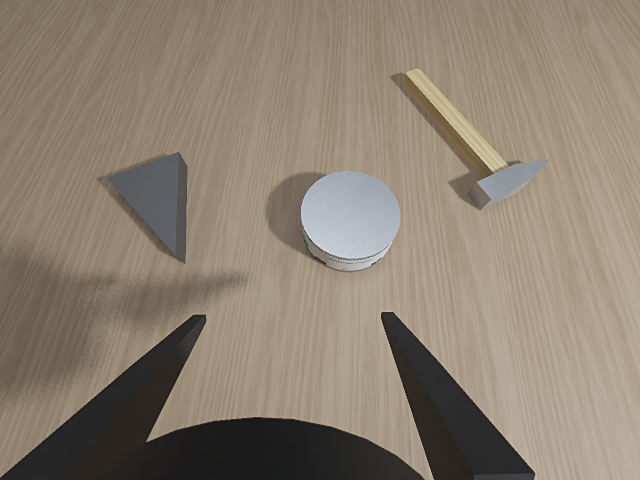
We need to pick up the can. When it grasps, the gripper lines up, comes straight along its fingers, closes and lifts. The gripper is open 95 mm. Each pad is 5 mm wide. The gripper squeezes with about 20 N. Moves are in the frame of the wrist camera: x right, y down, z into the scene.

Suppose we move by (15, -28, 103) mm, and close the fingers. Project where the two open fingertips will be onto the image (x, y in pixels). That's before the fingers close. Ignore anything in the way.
(266, 256) and (374, 255)

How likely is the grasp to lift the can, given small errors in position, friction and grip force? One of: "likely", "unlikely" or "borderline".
unlikely
